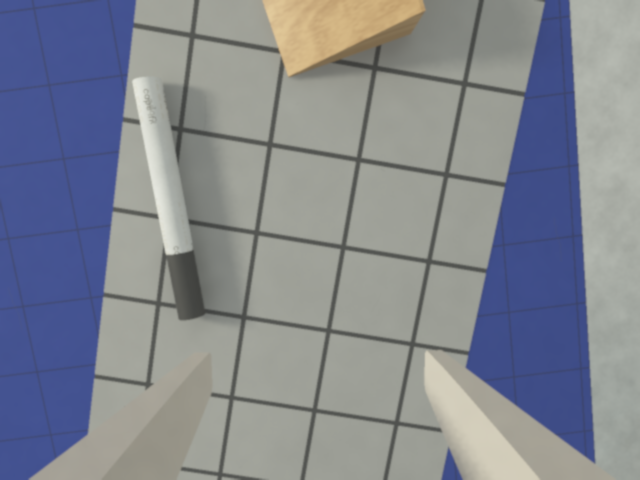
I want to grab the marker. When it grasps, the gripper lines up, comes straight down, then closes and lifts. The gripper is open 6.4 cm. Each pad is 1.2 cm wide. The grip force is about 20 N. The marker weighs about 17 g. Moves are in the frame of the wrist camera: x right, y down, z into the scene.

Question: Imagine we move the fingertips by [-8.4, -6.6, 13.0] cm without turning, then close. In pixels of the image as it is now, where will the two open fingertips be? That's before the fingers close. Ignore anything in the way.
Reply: [121, 195] and [230, 194]

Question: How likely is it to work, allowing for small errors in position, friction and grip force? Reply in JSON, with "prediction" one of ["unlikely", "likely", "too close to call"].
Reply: {"prediction": "likely"}

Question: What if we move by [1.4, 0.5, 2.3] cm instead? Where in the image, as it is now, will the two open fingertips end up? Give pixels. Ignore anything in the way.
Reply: [266, 365] and [448, 364]

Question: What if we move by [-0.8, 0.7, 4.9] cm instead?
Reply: [222, 353] and [378, 351]

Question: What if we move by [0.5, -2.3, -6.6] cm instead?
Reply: [142, 343] and [554, 339]

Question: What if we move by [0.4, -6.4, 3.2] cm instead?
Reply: [242, 173] and [414, 172]

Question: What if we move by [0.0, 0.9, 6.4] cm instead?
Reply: [246, 349] and [391, 347]

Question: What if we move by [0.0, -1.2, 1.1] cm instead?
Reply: [220, 324] and [416, 322]

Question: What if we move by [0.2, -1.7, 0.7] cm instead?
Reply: [224, 308] and [426, 307]
